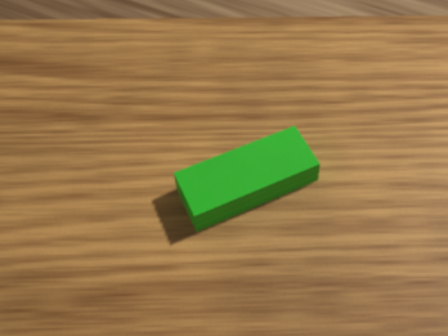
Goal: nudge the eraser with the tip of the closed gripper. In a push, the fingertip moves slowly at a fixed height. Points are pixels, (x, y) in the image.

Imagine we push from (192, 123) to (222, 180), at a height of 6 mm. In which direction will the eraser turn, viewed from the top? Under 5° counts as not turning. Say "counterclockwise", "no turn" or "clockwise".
counterclockwise
